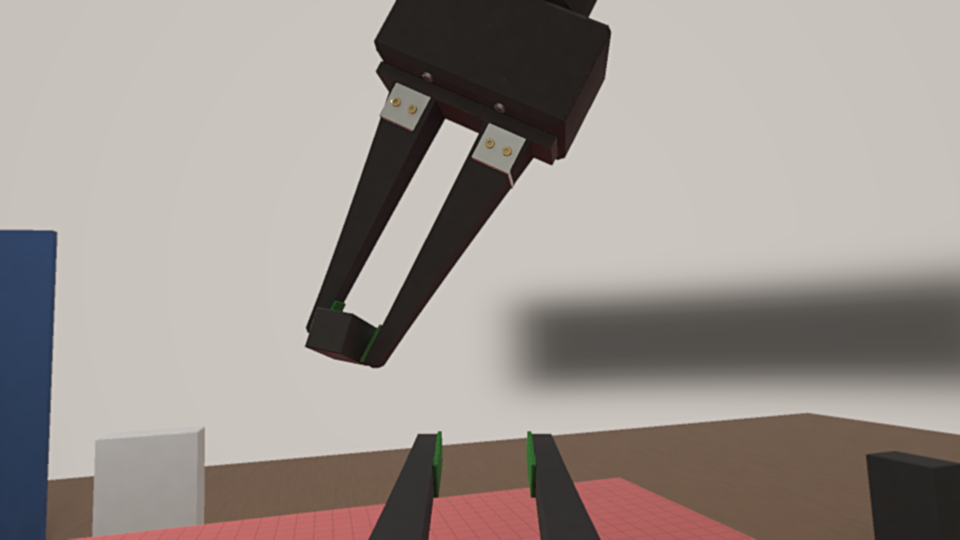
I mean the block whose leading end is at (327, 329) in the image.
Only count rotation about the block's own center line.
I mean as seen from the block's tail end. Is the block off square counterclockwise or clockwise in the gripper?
Clockwise
